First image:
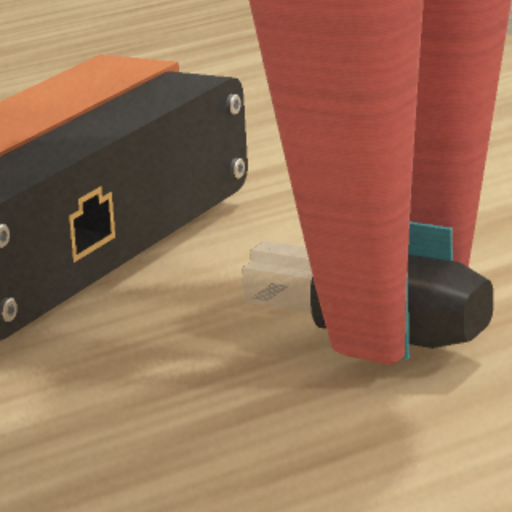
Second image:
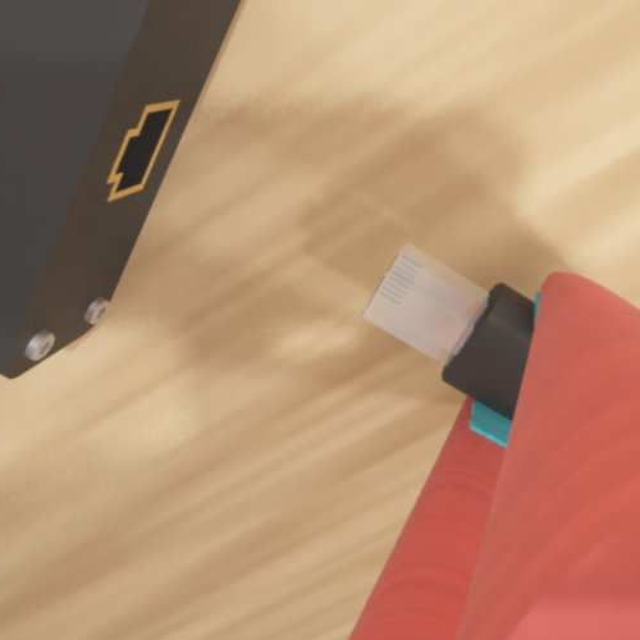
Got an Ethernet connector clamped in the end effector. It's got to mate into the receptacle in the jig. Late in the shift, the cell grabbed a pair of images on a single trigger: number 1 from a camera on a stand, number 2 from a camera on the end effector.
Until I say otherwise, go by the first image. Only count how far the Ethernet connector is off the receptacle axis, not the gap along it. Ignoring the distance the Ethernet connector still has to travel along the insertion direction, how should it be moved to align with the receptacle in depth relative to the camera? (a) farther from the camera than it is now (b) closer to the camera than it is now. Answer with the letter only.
b
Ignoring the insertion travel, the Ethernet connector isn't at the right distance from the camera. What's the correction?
Bring it closer to the camera.
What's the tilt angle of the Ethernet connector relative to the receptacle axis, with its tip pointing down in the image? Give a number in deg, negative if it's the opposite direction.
0
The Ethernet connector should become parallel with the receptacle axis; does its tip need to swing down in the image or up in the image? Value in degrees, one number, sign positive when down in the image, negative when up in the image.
0
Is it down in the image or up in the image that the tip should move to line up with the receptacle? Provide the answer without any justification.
Up
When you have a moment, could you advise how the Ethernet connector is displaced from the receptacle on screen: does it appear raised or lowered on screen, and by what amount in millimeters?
Lowered, 3.7 mm
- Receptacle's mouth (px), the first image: (92, 226)
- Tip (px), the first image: (258, 273)
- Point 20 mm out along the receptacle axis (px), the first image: (181, 240)
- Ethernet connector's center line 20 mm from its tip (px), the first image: (357, 290)
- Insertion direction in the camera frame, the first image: [-0.80, -0.10, 0.59]
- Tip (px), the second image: (383, 278)
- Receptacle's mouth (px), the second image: (143, 149)
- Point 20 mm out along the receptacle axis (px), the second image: (278, 228)
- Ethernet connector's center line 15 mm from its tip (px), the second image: (469, 329)
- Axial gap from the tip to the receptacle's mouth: 35.8 mm
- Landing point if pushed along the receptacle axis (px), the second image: (158, 145)
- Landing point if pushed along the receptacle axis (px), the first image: (94, 246)
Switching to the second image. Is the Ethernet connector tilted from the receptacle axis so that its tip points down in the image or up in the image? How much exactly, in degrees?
Up, 1°
